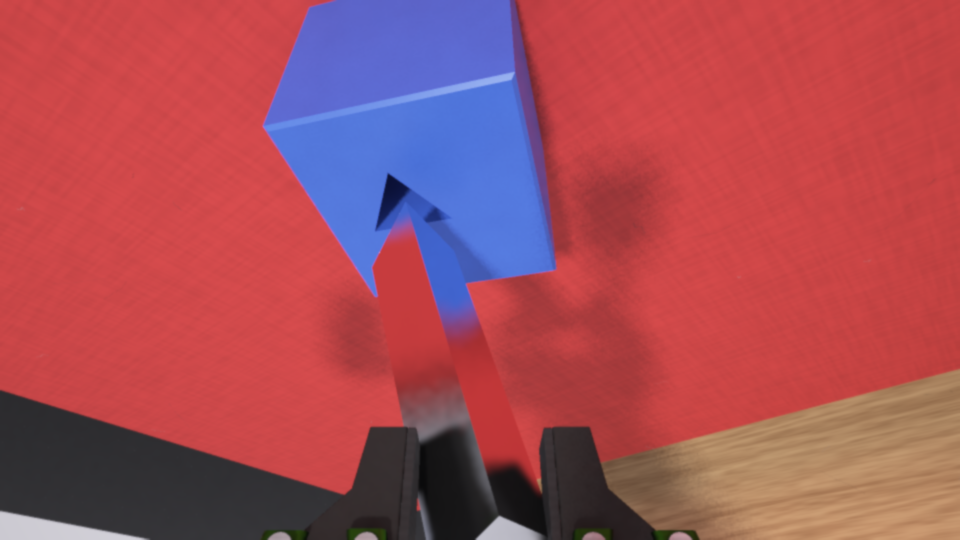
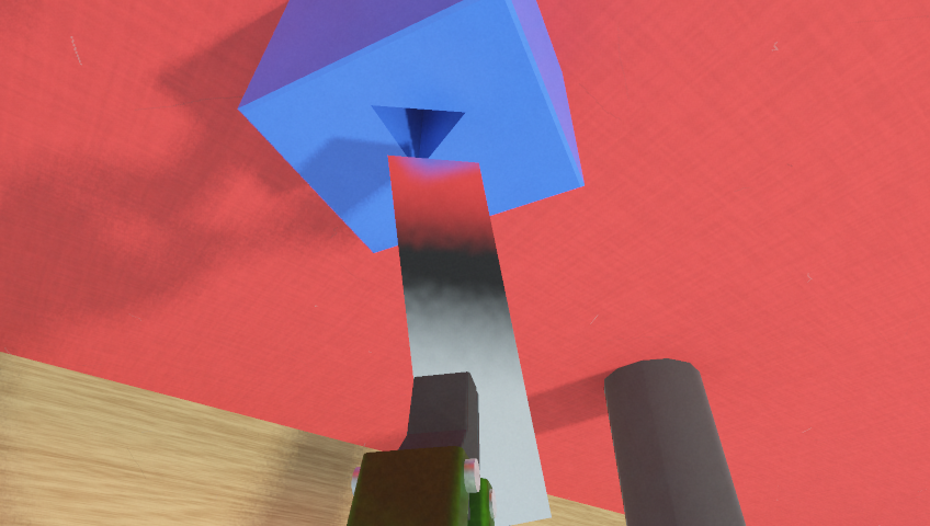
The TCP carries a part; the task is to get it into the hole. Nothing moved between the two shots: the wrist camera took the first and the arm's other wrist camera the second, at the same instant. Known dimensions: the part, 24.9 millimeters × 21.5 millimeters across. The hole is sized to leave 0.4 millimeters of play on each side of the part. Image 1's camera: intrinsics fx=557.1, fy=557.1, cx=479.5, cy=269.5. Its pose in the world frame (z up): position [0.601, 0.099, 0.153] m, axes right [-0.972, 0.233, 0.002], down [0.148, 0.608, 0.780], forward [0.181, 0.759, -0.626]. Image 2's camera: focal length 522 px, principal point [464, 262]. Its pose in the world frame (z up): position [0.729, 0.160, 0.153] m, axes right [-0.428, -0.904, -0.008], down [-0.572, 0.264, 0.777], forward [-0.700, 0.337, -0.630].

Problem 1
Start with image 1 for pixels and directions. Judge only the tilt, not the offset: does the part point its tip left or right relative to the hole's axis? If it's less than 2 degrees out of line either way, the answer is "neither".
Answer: left

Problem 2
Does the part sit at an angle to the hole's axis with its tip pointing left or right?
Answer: left

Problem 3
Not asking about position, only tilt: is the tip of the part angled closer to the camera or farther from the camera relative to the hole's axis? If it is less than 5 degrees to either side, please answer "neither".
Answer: farther

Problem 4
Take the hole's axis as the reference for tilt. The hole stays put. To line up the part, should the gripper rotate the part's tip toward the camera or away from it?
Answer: Rotate the tip 9° toward the camera.

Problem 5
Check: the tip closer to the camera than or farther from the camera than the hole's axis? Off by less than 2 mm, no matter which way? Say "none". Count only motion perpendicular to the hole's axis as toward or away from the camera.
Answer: closer

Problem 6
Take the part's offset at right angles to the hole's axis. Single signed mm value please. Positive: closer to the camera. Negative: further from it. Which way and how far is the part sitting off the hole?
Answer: 3

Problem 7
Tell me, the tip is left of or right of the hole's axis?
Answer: right

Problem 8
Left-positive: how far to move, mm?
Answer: 3 mm

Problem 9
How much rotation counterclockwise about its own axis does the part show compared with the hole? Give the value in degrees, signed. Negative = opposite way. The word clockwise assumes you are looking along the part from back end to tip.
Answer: -13

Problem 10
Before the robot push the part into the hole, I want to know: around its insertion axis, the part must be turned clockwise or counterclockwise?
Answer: Counterclockwise
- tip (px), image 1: [411, 240]
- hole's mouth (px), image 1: [405, 208]
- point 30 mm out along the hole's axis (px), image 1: [396, 285]
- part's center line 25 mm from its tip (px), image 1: [428, 303]
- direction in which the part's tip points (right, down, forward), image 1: [-0.27, -0.68, 0.69]
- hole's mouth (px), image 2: [418, 131]
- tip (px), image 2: [427, 175]
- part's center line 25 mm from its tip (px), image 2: [439, 256]
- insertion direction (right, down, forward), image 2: [0.01, -0.78, 0.63]
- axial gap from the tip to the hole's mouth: 16 mm
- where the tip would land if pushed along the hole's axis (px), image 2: [430, 138]
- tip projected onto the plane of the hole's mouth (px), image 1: [414, 202]

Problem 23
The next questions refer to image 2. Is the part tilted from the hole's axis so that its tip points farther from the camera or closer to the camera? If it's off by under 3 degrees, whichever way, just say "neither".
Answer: closer

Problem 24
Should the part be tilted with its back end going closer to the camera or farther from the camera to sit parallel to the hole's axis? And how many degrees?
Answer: 13 degrees closer
